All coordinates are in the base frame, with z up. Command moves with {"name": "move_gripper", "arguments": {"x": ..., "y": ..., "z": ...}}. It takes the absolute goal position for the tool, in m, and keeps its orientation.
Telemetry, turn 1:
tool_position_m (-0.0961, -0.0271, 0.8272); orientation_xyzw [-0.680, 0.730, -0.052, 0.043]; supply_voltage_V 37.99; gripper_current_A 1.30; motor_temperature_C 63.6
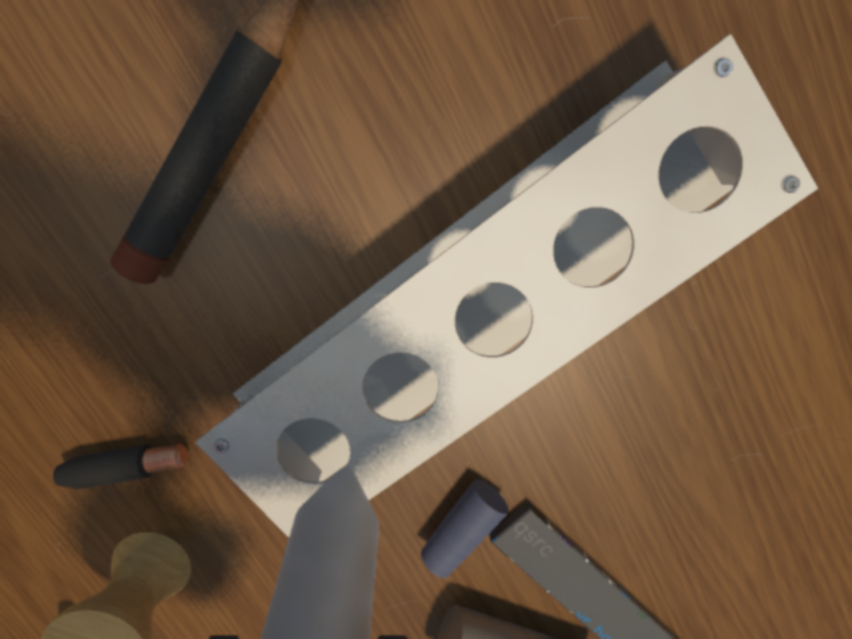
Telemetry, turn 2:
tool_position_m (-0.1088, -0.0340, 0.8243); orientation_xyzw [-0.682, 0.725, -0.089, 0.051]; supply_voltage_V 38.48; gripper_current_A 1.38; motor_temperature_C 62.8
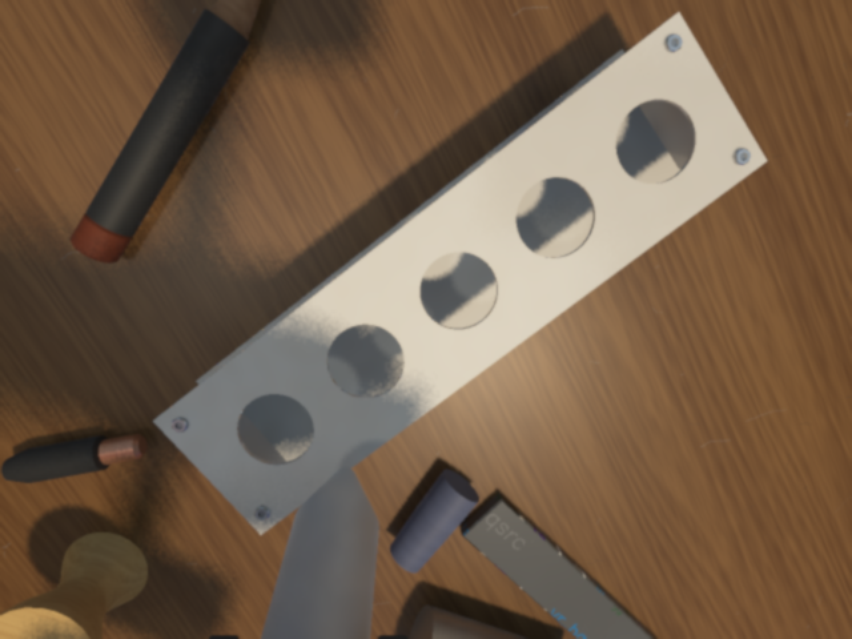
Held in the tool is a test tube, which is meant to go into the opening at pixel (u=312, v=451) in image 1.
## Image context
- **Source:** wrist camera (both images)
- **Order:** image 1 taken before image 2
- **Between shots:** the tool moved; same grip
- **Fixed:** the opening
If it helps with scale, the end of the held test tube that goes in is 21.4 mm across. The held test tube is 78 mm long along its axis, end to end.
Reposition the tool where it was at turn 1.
{"name": "move_gripper", "arguments": {"x": -0.0961, "y": -0.0271, "z": 0.8272}}
